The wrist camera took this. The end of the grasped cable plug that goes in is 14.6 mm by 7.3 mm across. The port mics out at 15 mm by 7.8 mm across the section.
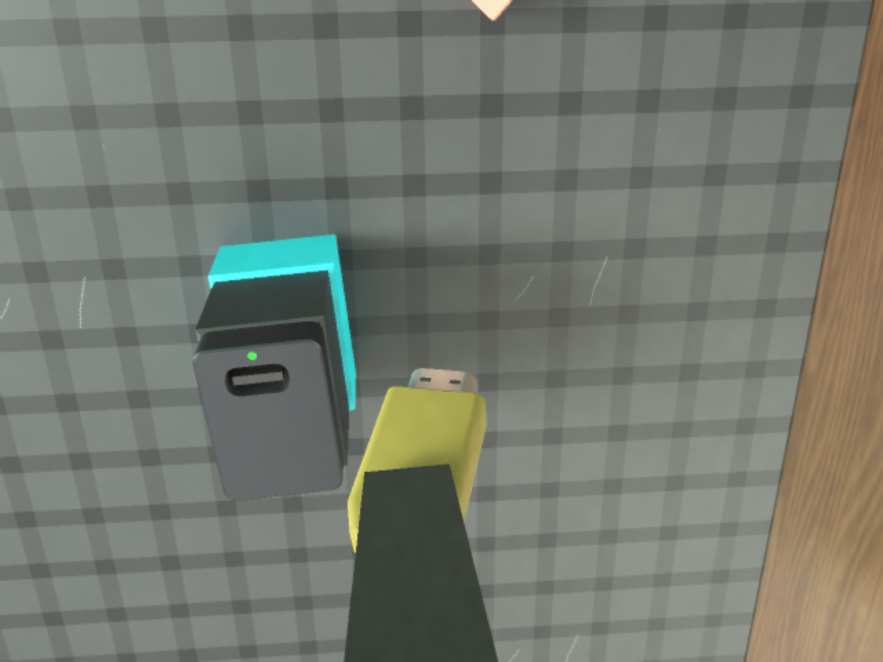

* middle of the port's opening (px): x=257, y=380
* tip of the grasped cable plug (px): x=444, y=381
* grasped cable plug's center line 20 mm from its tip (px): x=425, y=449
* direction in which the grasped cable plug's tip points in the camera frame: [0.20, -0.63, 0.75]
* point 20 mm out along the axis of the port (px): x=247, y=426
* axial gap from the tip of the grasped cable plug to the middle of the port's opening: 15.5 mm
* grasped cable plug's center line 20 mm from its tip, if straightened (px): x=452, y=432
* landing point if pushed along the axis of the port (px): x=439, y=348
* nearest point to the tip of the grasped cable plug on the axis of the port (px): x=249, y=415
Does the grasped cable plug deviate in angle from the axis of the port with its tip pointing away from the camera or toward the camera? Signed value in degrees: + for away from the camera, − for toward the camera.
-15
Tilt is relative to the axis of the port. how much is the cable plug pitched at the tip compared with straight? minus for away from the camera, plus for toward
+15°
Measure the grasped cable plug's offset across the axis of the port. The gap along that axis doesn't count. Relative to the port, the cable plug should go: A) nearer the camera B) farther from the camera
B
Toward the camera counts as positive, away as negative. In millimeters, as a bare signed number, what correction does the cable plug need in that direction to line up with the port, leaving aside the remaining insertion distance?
-10.0
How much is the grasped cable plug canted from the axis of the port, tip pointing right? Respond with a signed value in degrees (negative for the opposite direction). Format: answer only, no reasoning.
15
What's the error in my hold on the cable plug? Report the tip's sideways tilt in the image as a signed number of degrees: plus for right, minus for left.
15°
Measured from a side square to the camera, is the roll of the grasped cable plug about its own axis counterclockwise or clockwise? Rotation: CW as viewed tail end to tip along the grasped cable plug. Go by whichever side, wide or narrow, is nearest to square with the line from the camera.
counterclockwise
